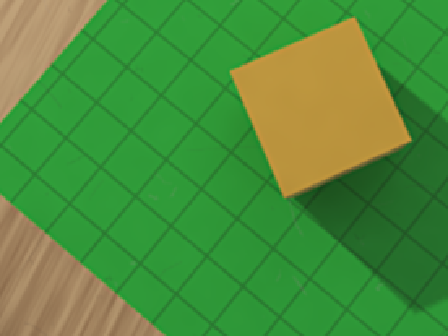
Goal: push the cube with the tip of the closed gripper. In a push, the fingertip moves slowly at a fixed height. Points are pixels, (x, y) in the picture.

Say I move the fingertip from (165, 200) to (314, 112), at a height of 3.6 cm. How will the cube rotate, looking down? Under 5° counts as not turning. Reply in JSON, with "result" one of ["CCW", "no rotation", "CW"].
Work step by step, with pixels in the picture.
In the picture, it goes mostly right.
The center of mass is at (321, 112).
The push's line passes through the center of mass.
Pushing right, through the center of mass, slides it with almost no turn.
Answer: {"result": "no rotation"}
